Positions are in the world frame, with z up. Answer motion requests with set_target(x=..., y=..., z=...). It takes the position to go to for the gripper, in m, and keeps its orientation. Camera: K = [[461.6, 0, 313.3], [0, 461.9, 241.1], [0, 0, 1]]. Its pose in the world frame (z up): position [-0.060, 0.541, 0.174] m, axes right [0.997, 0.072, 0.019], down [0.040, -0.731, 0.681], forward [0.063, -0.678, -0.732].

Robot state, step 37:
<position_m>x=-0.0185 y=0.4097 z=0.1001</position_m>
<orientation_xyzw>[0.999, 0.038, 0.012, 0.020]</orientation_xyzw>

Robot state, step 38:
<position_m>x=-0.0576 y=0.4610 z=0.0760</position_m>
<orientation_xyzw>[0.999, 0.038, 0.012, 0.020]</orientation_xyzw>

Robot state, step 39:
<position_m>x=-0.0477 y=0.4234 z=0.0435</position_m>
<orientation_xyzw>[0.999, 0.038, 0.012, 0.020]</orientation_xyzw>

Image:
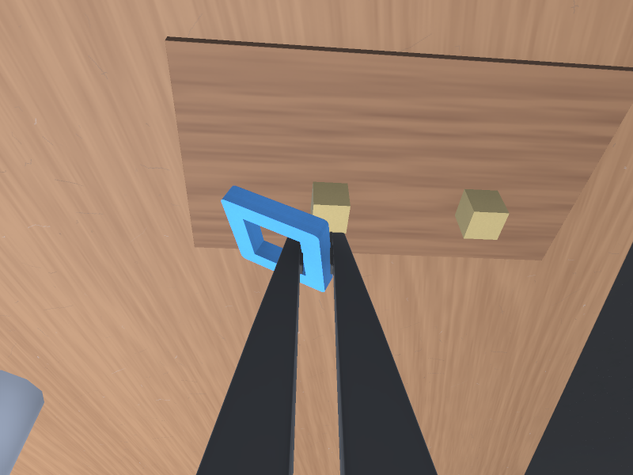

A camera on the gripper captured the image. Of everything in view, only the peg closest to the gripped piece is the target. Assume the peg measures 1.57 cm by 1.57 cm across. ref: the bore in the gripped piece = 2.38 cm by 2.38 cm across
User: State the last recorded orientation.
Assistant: [0.999, 0.038, 0.012, 0.020]
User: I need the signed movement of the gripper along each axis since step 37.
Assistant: x=-0.0292 y=0.0137 z=-0.0566
